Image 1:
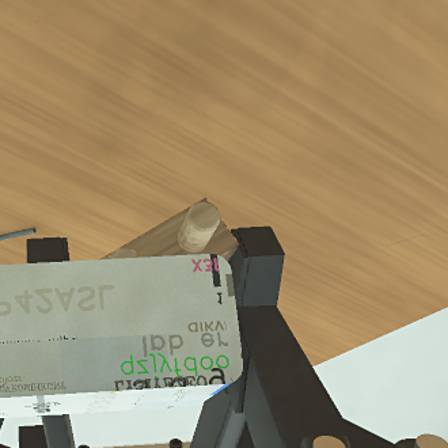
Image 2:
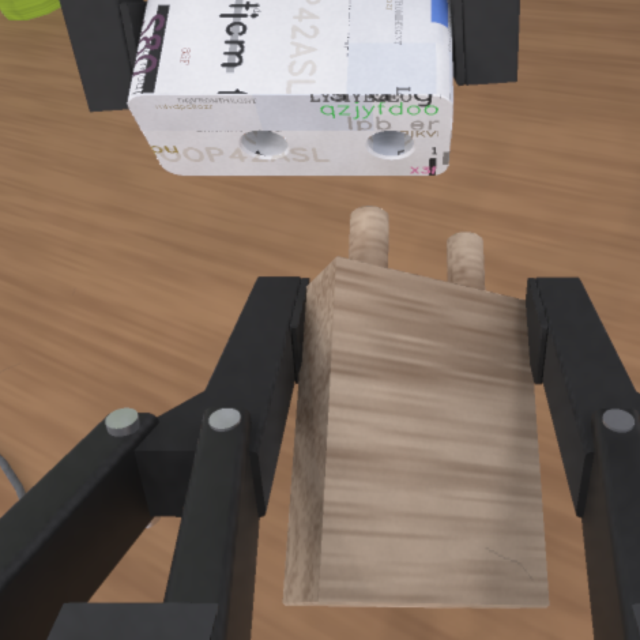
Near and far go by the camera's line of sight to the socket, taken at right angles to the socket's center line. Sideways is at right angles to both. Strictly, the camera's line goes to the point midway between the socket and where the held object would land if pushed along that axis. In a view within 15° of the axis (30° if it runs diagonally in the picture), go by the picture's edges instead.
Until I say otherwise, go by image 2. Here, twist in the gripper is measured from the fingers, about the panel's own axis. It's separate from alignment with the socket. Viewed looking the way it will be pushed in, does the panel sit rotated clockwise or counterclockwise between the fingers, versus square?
clockwise
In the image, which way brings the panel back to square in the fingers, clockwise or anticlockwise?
anticlockwise
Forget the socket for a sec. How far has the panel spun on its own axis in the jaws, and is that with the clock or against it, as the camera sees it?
28 degrees with the clock
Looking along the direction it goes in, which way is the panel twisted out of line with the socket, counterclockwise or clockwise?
It's twisted 28° clockwise out of line.
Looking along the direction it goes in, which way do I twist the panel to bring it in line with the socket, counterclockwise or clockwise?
Twist it 28° counterclockwise.
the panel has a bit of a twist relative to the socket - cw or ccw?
cw
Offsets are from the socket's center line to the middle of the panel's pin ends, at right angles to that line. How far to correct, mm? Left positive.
18.2 mm
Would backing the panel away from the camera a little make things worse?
Yes
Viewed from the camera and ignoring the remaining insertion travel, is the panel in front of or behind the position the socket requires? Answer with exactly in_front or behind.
behind
